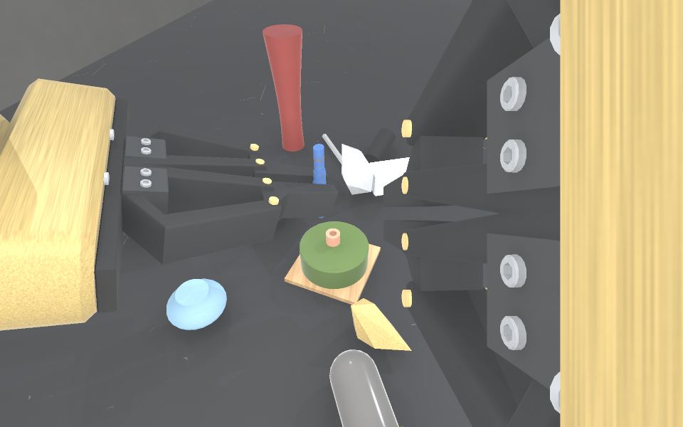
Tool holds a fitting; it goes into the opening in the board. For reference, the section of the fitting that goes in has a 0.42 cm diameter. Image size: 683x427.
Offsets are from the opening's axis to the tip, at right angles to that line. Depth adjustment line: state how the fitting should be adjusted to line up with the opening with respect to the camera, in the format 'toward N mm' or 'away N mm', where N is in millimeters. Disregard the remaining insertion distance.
away 4 mm

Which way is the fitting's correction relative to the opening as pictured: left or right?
Right

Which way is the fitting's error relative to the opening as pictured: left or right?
Left
